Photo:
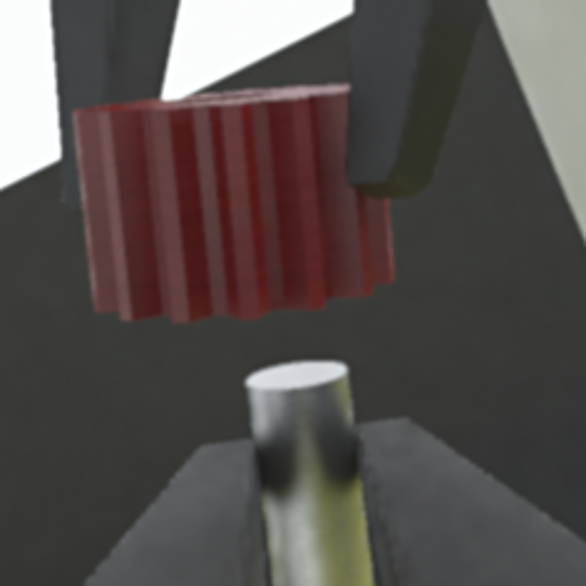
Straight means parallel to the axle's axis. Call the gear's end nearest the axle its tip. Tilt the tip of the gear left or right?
Right
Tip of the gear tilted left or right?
Left
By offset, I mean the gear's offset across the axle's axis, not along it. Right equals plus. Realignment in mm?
4.9 mm
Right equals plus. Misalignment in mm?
-4.9 mm
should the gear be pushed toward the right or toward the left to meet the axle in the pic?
toward the right
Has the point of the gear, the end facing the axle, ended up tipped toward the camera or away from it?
Away from it
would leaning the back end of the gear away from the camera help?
yes
